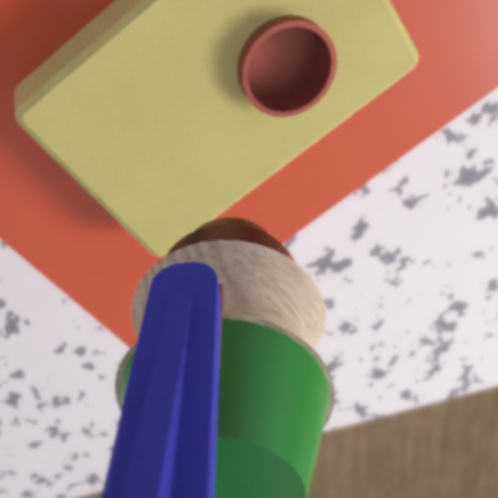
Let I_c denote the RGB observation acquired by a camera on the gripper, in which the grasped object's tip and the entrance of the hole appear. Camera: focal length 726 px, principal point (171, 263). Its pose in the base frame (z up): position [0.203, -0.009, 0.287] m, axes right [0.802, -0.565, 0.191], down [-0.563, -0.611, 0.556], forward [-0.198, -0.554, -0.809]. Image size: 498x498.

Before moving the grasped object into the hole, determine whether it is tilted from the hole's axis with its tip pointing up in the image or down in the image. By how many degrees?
2 degrees up
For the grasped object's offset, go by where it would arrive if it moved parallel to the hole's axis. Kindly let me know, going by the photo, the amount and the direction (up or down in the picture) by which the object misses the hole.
Down, 24.7 mm
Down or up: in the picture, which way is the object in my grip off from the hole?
down
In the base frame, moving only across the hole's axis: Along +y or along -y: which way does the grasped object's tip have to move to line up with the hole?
+y
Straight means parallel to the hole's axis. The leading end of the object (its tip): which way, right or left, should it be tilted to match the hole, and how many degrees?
Left, 17°
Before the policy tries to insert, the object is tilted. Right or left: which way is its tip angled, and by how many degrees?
Right, 17 degrees
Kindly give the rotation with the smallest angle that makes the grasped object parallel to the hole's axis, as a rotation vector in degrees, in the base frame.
[8, 14, 0]
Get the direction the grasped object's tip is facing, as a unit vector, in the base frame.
[0.25, -0.14, -0.96]
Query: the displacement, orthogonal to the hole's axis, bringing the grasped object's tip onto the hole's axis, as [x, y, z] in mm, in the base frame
[31.2, 8.2, 0.0]
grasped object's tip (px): (230, 254)
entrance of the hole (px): (290, 70)
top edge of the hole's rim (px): (294, 26)
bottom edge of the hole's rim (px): (286, 111)
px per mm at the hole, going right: 4.4
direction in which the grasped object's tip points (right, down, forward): [0.10, -0.59, 0.80]
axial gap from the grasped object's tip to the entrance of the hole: 32.1 mm
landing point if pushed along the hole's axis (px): (195, 179)
